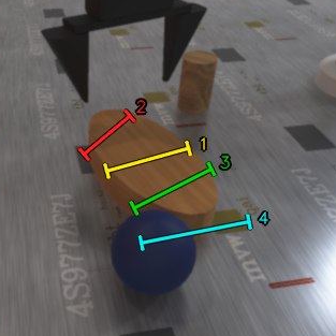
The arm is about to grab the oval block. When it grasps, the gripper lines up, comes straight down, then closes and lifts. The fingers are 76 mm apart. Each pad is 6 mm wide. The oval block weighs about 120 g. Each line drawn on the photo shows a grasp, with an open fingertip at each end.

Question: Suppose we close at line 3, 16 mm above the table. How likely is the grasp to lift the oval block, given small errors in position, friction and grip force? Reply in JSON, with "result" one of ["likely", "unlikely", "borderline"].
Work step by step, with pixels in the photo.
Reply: Open fingertips: [134, 208] and [211, 169]
Way in: clear.
The fingers overlap it by 8 mm from their tips.
Width at the pads: 61 mm
Once gripped, the pads press on it about 15° from head-on.
Weight: about 120 g
Center of mass: [145, 166], 36 mm horizontally from the middle of where it's gripped
The pads can hold that.
Answer: {"result": "likely"}
